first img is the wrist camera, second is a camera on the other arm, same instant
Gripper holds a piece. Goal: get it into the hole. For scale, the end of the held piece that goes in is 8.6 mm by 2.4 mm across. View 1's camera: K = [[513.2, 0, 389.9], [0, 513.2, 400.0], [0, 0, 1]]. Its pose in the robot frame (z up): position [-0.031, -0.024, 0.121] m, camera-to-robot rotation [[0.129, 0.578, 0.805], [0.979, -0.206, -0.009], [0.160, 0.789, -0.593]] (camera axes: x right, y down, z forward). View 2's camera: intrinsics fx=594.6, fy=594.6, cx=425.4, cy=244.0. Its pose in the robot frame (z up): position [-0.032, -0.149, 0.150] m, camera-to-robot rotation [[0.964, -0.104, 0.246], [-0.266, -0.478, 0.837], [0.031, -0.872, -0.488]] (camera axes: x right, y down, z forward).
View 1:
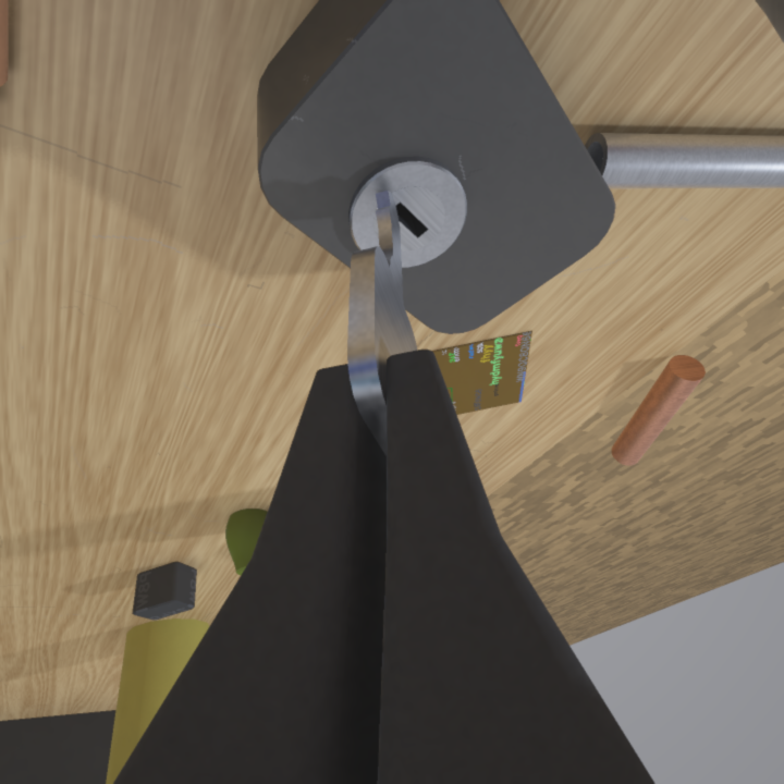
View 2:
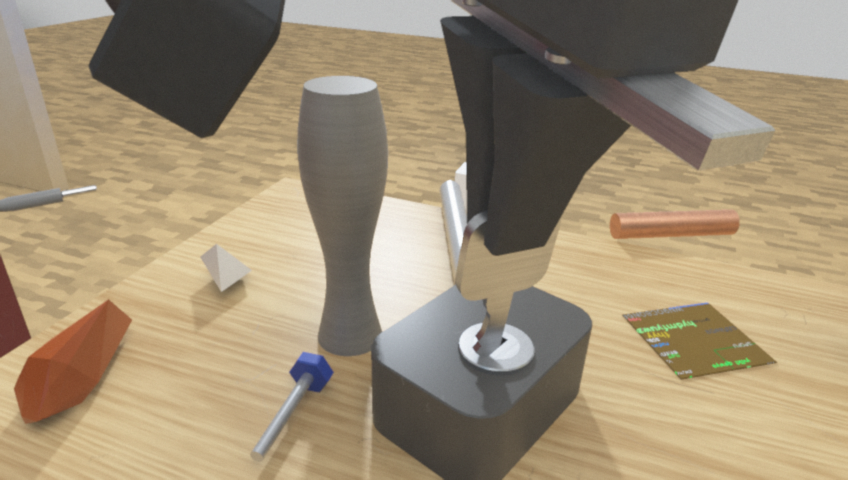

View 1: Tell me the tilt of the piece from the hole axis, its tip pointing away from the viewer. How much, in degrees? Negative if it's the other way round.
-0.6

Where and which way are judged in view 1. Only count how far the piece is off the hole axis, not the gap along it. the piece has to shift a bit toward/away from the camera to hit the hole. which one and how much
away, 6.0 mm

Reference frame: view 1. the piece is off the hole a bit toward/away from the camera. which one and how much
toward, 6.0 mm

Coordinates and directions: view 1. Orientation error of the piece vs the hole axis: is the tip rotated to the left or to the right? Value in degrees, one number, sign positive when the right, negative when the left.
8.7

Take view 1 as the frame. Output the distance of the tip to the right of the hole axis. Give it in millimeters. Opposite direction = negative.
-2.9

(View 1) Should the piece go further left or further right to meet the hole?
right

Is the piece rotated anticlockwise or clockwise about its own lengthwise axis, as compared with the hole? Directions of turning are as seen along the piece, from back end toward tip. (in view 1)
clockwise

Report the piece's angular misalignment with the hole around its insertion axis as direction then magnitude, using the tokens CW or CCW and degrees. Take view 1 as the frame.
CW 25.5
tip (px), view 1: (387, 200)
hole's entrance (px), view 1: (409, 220)
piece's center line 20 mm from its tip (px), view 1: (389, 272)
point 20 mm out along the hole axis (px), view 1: (429, 286)
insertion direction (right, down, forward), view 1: [-0.16, -0.79, 0.59]
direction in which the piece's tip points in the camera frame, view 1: [-0.02, -0.83, 0.56]
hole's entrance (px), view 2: (496, 344)
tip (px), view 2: (484, 353)
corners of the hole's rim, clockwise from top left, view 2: (484, 349), (500, 335), (508, 339), (491, 353)
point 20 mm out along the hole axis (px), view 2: (502, 291)
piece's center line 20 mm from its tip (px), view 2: (495, 306)
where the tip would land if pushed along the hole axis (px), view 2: (484, 354)
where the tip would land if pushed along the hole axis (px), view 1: (387, 199)

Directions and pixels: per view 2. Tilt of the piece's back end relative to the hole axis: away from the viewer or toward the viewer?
toward

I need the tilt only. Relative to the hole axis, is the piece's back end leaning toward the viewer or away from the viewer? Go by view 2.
toward

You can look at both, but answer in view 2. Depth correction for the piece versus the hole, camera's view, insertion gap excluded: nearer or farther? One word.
farther

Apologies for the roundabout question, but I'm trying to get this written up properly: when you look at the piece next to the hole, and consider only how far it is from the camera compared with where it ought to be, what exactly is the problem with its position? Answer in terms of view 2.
It's too close to the camera
